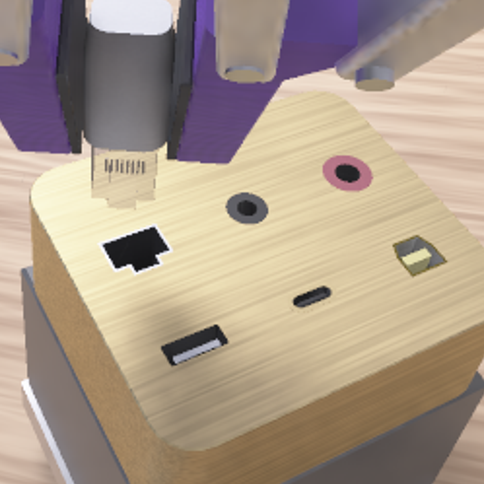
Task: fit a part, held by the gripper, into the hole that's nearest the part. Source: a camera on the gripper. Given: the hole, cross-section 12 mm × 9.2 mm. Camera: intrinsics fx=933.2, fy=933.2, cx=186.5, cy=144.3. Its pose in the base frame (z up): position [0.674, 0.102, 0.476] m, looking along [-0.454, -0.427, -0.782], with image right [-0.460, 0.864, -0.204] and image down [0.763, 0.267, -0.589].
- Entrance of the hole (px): [135, 247]
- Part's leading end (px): [123, 187]
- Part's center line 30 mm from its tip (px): [129, 63]
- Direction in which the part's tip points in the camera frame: [-0.08, 0.71, 0.69]
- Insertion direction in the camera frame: [-0.08, 0.71, 0.70]
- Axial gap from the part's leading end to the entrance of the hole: 18.7 mm
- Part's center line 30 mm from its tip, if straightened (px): [129, 63]
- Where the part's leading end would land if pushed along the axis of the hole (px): [120, 251]
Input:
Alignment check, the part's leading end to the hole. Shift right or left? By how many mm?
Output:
Right, 3.1 mm
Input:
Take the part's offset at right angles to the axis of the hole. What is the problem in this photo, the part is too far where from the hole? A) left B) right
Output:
A
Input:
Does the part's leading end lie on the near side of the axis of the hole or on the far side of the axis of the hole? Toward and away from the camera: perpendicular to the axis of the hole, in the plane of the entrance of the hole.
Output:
Near side
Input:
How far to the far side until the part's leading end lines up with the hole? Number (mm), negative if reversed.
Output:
1.2
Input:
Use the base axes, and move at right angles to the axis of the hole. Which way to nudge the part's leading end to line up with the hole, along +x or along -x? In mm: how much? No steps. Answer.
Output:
-x, 2.4 mm
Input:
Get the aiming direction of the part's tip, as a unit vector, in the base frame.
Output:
[0.27, -0.17, -0.95]
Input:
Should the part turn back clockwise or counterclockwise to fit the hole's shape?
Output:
counterclockwise
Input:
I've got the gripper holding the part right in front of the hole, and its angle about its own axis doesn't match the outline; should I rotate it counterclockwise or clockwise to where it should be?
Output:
Rotate it 28.4° counterclockwise.
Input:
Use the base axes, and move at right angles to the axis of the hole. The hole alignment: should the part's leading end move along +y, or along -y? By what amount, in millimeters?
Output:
+y, 2.0 mm
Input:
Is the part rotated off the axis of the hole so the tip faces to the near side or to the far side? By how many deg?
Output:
Near side, 0.1°
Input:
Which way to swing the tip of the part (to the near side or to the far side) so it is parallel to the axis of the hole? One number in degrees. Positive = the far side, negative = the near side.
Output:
0.1
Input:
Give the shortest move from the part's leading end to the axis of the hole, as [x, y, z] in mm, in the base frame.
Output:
[-2.4, 2.0, -1.0]
